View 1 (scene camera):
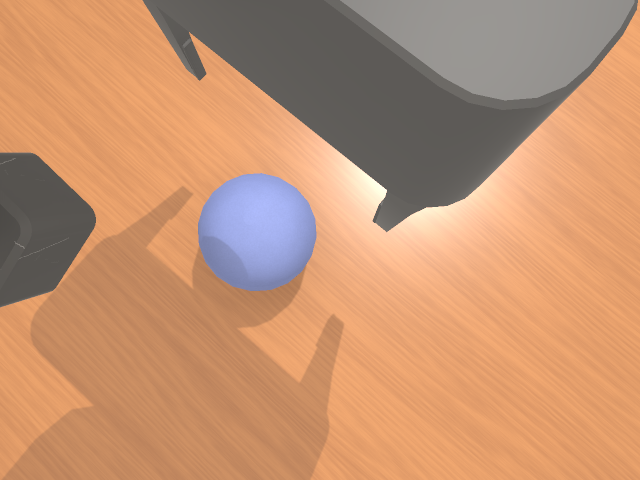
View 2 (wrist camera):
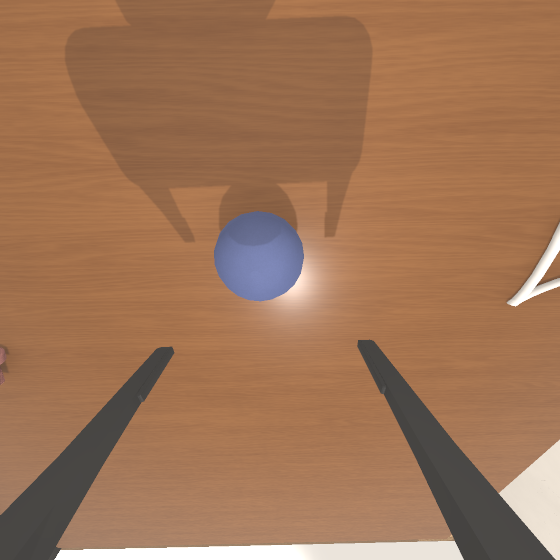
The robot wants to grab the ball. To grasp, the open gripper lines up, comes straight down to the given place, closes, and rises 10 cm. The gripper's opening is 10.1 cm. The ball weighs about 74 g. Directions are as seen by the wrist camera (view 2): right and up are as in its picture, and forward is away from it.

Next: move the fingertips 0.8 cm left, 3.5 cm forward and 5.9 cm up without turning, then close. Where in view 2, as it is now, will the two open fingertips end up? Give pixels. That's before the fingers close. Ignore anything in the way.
(189, 251) and (327, 246)

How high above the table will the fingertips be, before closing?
2.4 cm

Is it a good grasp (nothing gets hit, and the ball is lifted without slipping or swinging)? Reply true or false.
true

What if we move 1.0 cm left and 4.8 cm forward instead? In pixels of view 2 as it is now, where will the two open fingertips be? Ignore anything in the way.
(194, 327) and (320, 323)

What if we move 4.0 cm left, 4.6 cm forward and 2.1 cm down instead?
(155, 355) and (282, 350)

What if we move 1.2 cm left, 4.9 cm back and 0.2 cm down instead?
(41, 417) and (384, 405)

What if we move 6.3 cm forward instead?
(213, 323) and (328, 319)

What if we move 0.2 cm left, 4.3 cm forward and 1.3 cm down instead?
(201, 345) and (331, 340)

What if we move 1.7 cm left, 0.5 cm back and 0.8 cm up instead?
(137, 337) and (328, 330)

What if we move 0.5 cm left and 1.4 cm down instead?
(164, 373) and (348, 367)

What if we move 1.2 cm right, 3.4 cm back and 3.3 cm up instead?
(156, 294) and (426, 284)
